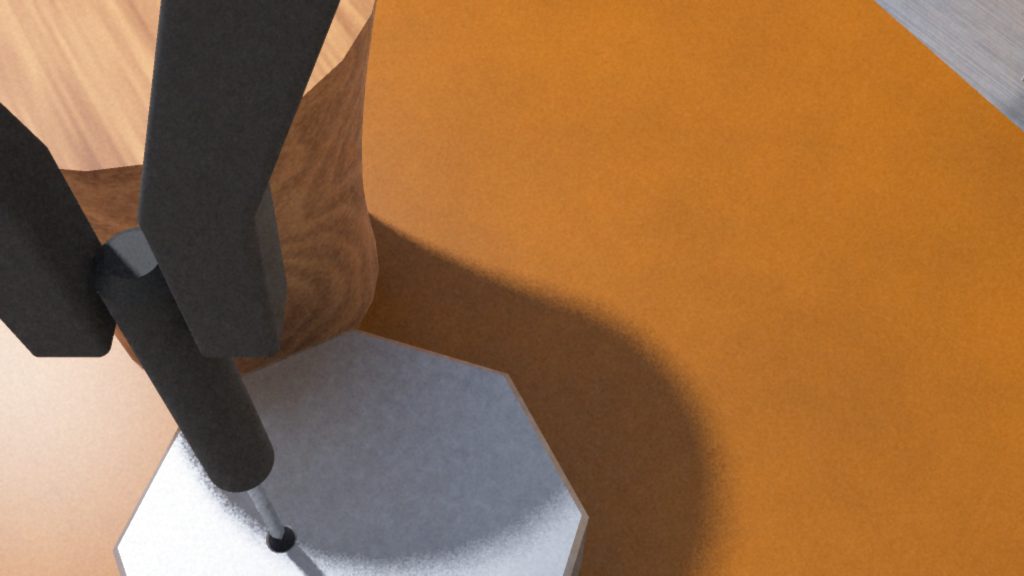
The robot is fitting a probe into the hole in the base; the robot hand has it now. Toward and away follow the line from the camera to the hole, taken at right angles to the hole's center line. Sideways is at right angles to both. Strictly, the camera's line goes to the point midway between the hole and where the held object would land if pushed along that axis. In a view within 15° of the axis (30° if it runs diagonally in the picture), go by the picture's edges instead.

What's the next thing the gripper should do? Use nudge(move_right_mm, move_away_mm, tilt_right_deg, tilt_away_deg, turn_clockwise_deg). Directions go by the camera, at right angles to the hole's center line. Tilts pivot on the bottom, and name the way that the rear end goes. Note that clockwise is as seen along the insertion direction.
nudge(0.0, 0.0, 0, 0, 0)
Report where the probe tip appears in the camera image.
[281, 538]
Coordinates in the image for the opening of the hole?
[281, 538]
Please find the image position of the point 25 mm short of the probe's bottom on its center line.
[253, 484]
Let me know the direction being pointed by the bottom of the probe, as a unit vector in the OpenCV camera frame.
[0.00, 0.52, 0.85]
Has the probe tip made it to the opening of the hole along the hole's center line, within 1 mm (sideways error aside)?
yes
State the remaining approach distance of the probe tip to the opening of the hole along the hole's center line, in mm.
0 mm
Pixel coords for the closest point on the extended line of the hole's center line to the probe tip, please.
[281, 538]
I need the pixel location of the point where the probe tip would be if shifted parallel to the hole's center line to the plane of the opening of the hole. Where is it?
[281, 538]
